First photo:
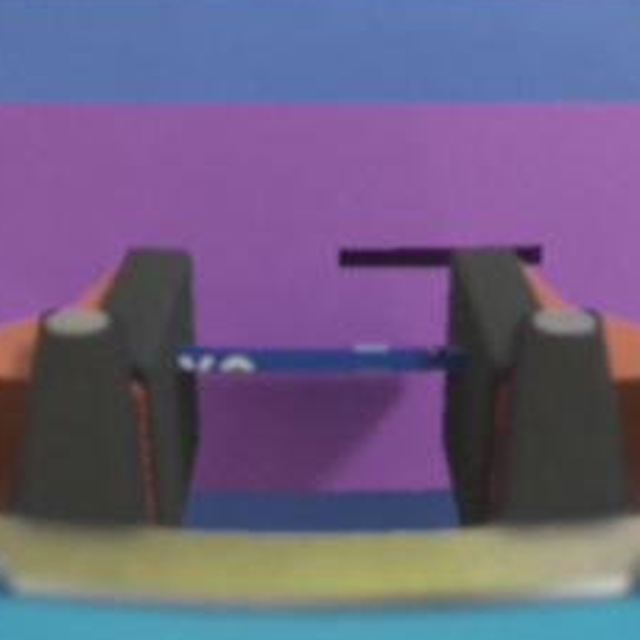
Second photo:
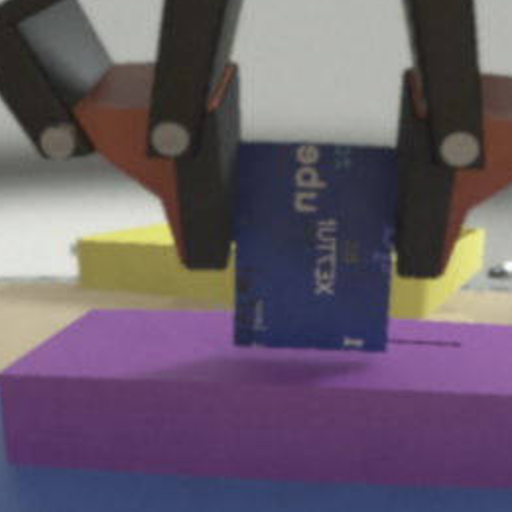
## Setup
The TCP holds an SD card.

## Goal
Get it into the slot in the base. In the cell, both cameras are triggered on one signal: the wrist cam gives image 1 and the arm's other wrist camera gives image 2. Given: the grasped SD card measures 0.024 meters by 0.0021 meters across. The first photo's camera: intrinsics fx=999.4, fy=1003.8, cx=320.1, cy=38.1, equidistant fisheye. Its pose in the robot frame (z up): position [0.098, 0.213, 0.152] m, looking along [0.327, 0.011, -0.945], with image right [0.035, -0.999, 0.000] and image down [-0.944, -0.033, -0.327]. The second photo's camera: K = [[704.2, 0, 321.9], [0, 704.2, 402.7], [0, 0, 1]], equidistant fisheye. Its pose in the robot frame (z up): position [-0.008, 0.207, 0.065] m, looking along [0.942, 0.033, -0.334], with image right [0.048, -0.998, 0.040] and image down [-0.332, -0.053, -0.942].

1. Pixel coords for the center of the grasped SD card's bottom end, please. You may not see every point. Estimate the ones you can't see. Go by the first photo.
(320, 363)

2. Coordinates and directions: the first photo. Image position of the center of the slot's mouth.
(441, 257)

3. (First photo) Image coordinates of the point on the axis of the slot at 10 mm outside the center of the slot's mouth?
(452, 246)

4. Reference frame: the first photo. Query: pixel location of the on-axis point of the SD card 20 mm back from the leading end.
(320, 361)

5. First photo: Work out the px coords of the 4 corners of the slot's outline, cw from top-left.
(337, 248), (541, 244), (542, 264), (337, 268)

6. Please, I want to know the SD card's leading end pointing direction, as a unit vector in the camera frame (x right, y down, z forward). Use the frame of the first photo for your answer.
[0.00, 0.33, 0.94]

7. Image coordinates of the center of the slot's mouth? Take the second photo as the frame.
(392, 341)

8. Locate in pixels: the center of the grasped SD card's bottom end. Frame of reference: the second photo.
(310, 348)

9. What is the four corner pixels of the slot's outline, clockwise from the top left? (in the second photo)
(323, 336), (459, 343), (461, 346), (323, 339)

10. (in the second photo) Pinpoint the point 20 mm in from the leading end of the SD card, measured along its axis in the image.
(314, 221)

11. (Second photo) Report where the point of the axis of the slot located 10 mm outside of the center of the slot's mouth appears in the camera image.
(396, 285)

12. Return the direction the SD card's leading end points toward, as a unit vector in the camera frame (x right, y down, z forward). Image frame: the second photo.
[-0.04, 0.94, 0.33]

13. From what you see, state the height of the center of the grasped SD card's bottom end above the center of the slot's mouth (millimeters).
1.4

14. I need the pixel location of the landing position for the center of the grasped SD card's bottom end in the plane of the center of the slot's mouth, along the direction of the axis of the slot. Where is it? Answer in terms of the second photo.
(309, 356)

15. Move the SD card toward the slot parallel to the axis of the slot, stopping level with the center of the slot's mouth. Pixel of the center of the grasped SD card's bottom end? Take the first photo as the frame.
(320, 363)

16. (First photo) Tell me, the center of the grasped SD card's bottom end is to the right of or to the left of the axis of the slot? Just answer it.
left

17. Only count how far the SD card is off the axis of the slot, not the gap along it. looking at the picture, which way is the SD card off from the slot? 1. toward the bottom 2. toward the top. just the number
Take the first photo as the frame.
1

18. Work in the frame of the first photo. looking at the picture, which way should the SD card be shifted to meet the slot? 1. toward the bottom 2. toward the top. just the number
2
